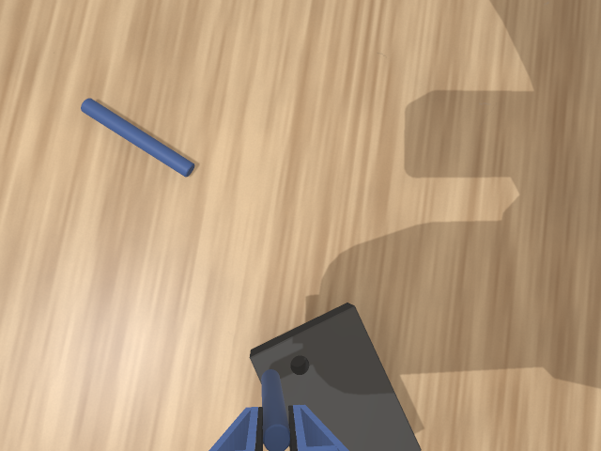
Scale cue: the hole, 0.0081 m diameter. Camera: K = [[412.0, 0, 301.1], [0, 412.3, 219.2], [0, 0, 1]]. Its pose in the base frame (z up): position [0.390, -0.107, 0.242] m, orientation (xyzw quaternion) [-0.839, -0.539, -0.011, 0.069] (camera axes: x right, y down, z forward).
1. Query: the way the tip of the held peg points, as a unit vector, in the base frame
[-0.01, -0.01, -1.00]
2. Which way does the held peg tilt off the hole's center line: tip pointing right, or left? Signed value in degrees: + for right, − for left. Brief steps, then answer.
Tip at [270, 378]
50 mm back along its center line: [275, 428]
If it were straight, that would be at [273, 426]
The difference has a component of 2.1 px right
At about 3.47 px/mm, that's 2.1 / 3.47 = 0.6 mm
Its rear end leans asin(0.6 / 50) = 1° that way, so its tip points left
Answer: -1
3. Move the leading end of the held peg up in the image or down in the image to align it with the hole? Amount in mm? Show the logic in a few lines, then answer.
Tip at [270, 378], hole at [299, 365]
Gap along the axis ≈ 7.3 mm
Pushed straight in, it lands at [270, 373]
Its miss has a component of 7.9 px down in the image
Scale that way ≈ 2.41 px/mm
Offset = 7.9 / 2.41 = 3.3 mm
Answer: Up, 3.3 mm
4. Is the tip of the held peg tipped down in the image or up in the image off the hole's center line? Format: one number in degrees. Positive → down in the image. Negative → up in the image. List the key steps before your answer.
Tip at [270, 378]
50 mm back along its center line: [275, 428]
If it were straight, that would be at [273, 426]
The difference has a component of 1.2 px down in the image
At about 3.63 px/mm, that's 1.2 / 3.63 = 0.3 mm
Its rear end leans asin(0.3 / 50) = 0° that way
Answer: 0
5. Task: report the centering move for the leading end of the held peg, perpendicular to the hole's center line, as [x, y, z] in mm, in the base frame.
[2.3, 12.9, 0.0]
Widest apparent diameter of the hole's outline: 20 px
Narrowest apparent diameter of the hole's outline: 19 px
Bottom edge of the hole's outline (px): [299, 375]
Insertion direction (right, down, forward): [-0.09, 0.10, 0.99]
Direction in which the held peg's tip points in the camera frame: [-0.11, 0.10, 0.99]
